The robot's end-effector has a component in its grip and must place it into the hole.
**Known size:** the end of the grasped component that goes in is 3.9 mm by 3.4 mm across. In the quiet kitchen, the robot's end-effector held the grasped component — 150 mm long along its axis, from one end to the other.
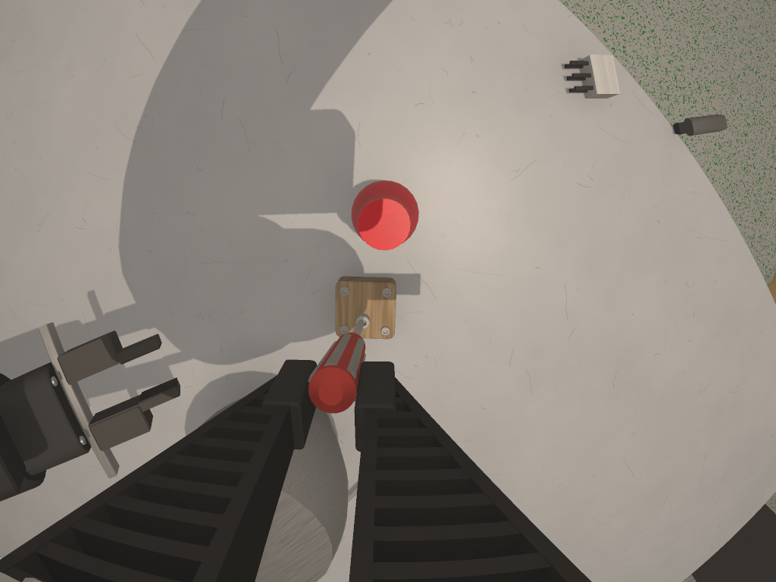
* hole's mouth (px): (362, 322)
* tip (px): (361, 322)
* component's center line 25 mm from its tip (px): (358, 328)
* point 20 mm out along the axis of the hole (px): (360, 334)
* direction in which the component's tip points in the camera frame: [-0.03, -0.04, 1.00]
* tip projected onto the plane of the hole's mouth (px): (361, 322)

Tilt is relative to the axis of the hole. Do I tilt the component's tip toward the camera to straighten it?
Yes.

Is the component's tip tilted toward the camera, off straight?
No.

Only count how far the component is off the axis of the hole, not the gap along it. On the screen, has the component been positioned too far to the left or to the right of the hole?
It has been positioned too far to the left.

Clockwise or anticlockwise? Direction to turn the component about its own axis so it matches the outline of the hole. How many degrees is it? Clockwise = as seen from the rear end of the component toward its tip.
Can't tell exactly from this view: somewhere between 16° clockwise and 20° anticlockwise. A closer look or another angle would help.
